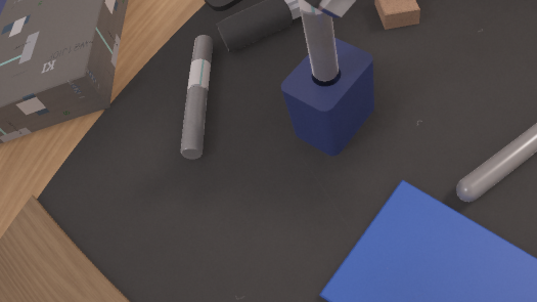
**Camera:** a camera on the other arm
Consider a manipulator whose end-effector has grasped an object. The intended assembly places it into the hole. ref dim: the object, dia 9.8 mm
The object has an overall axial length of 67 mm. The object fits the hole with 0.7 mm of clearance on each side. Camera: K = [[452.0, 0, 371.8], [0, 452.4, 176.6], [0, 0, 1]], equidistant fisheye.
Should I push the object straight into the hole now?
Yes. It's lined up and straight, so push it straight in.

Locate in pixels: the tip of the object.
(325, 72)

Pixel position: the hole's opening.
(326, 74)

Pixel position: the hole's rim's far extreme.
(324, 64)

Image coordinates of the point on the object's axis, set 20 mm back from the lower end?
(319, 34)

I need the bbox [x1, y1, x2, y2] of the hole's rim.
[311, 63, 341, 86]

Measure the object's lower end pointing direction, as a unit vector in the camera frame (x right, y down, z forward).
[0.02, 0.45, 0.89]

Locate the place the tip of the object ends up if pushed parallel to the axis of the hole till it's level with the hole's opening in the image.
(326, 75)

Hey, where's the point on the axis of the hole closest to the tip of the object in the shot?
(325, 72)

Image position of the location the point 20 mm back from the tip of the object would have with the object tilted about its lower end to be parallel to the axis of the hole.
(319, 34)
